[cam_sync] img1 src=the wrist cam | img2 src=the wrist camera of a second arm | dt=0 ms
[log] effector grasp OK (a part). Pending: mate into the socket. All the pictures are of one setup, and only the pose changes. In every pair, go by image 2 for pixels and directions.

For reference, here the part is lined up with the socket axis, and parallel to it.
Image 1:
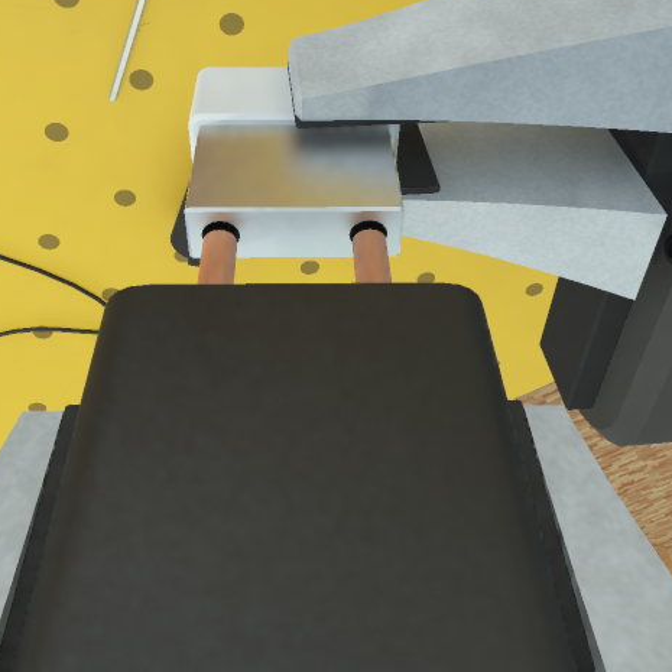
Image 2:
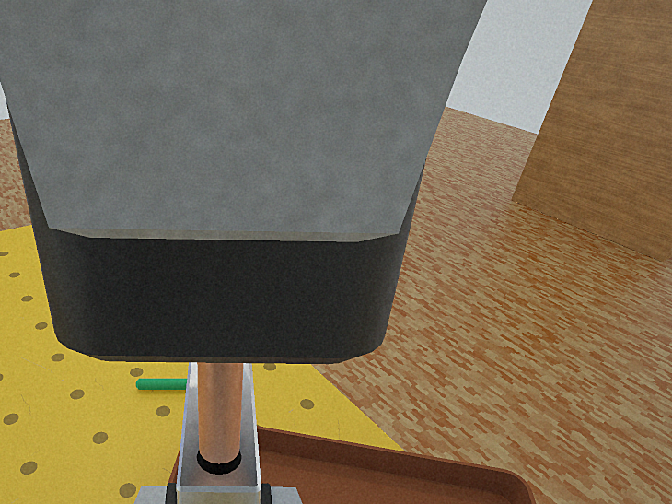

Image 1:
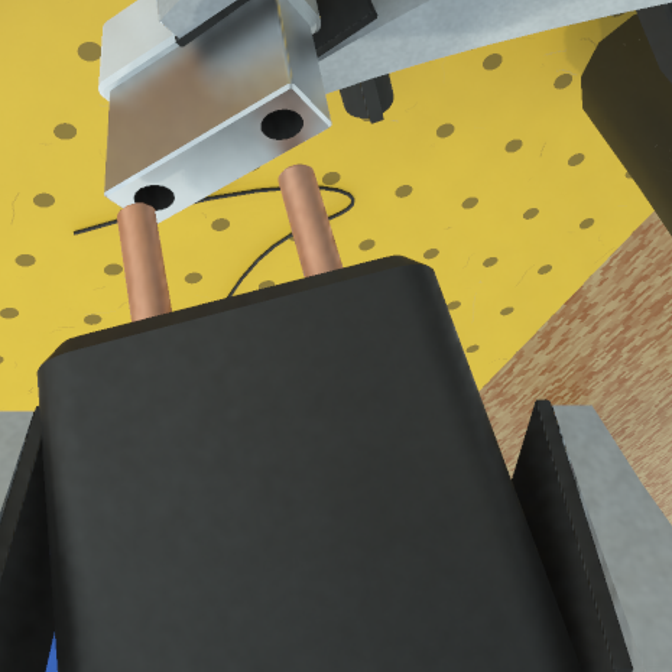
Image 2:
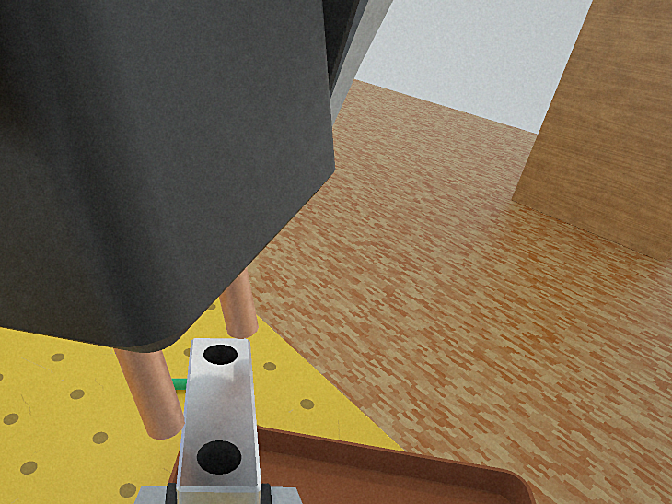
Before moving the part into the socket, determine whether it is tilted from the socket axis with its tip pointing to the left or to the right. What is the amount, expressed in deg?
right, 12.3°
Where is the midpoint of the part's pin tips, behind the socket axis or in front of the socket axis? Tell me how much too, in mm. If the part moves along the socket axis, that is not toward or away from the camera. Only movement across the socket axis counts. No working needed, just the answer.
behind, 1.3 mm
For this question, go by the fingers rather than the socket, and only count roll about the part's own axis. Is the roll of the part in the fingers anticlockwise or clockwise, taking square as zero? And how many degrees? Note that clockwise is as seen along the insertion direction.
anticlockwise, 3.2°

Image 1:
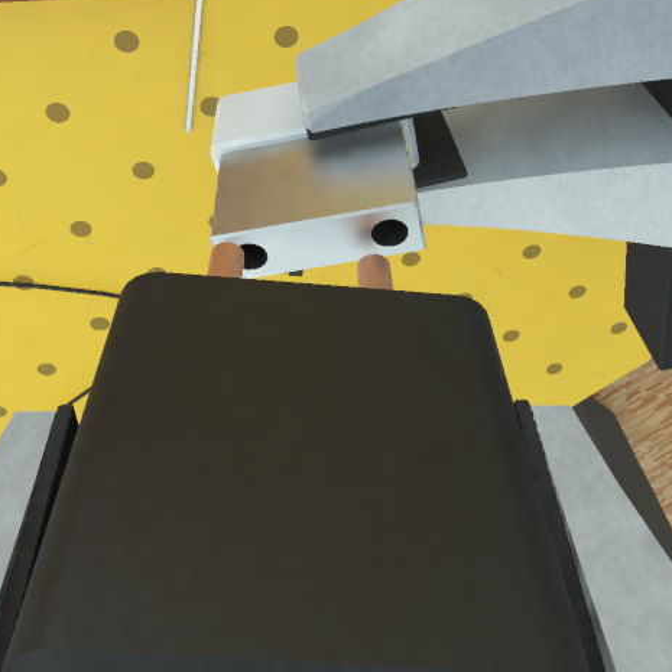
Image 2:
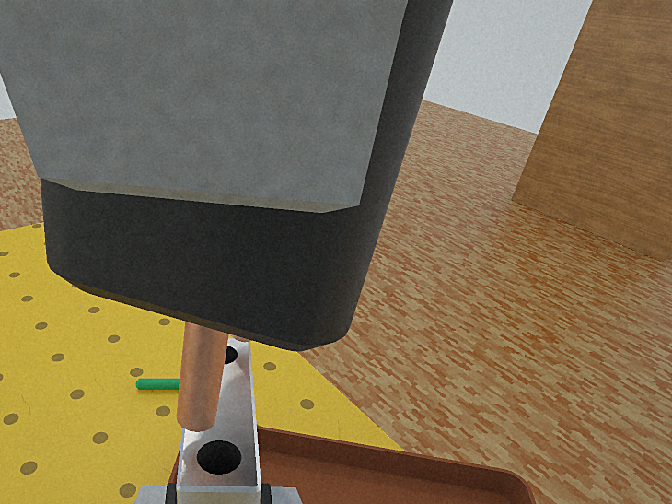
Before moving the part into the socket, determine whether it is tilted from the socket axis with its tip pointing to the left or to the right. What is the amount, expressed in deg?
left, 6.3°
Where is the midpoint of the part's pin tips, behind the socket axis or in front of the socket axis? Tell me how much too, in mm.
behind, 2.4 mm
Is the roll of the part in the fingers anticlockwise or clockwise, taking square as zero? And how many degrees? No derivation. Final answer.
clockwise, 5.4°

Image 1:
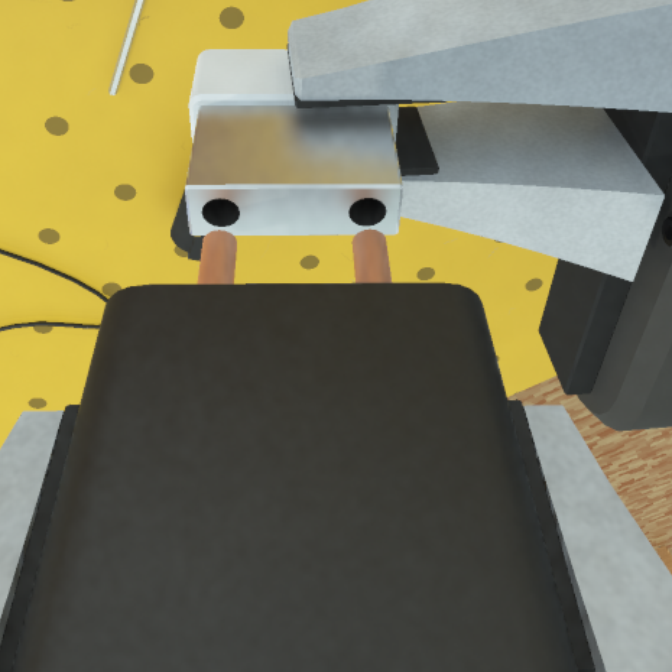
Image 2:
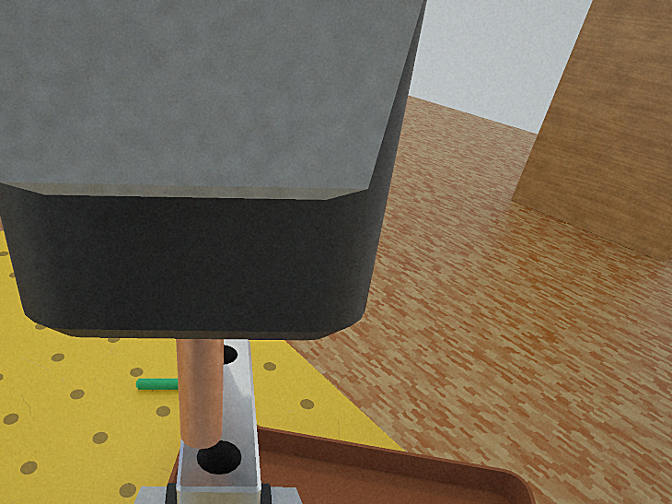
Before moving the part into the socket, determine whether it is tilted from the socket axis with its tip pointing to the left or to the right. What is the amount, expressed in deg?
0.0°
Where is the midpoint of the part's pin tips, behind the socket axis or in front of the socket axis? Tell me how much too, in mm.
0.0 mm
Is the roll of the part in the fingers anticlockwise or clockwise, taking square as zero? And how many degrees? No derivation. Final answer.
0.0°

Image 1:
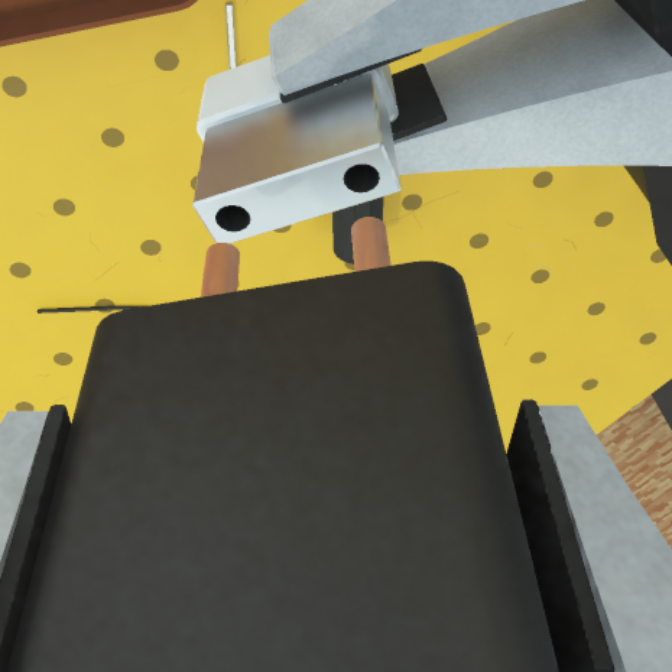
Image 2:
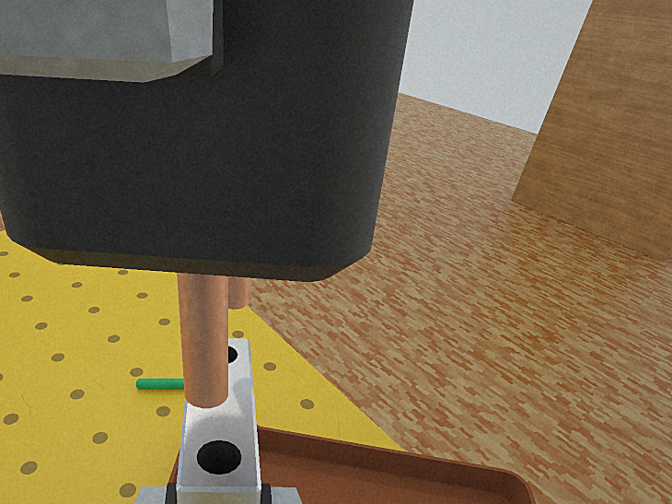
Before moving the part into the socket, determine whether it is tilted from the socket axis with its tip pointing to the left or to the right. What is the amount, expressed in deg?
right, 1.1°
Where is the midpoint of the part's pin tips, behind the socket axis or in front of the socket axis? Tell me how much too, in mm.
0.0 mm
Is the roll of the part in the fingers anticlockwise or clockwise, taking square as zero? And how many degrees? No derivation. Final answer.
anticlockwise, 12.8°

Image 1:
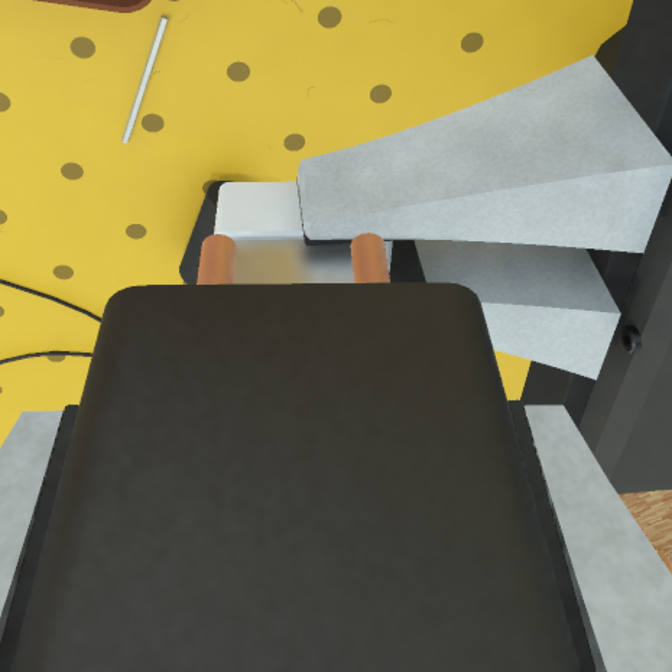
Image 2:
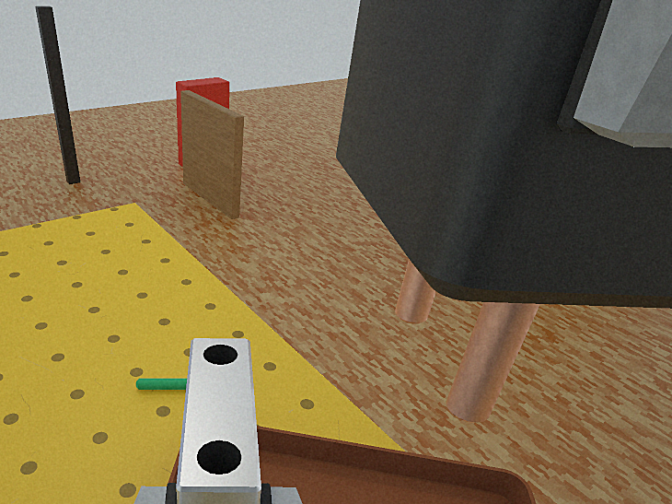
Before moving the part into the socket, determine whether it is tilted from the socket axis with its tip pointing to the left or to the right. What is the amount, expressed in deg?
left, 1.3°
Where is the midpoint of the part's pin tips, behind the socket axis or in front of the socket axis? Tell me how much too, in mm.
behind, 8.6 mm
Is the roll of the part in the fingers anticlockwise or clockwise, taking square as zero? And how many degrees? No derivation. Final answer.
0.0°
